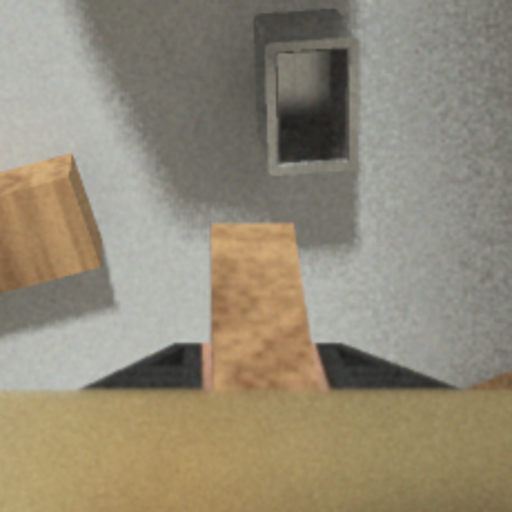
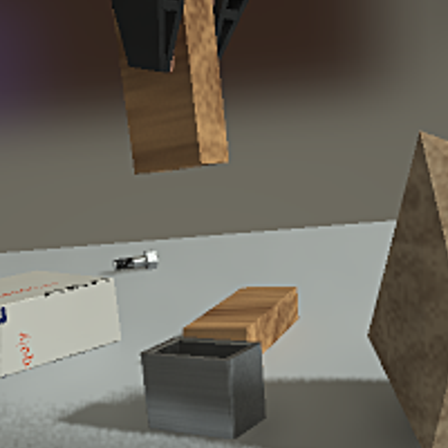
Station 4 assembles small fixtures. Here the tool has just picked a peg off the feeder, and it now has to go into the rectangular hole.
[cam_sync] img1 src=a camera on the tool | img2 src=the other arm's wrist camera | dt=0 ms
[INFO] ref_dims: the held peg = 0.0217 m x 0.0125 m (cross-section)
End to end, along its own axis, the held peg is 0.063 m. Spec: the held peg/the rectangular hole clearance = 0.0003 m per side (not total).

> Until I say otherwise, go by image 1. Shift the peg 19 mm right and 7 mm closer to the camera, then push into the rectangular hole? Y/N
No. Swing the peg's rear end 5° right and 3° closer to the camera, pivoting on its leading end. Roll it 3° counterclockwise, as seen from its rear end. Then make that move, and guide it straight in.
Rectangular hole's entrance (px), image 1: [313, 108]
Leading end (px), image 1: [250, 282]
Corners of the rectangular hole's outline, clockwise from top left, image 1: [277, 54], [347, 49], [346, 159], [280, 164]
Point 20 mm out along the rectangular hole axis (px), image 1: [331, 148]
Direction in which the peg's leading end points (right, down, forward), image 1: [0.00, -0.50, 0.87]
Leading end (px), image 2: [181, 168]
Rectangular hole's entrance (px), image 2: [200, 347]
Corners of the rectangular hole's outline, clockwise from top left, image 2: [150, 351], [178, 338], [250, 343], [224, 357]
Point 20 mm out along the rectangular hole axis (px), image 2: [193, 270]
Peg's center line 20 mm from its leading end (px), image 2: [171, 87]
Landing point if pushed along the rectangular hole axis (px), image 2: [196, 329]
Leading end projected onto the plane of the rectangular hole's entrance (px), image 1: [227, 171]
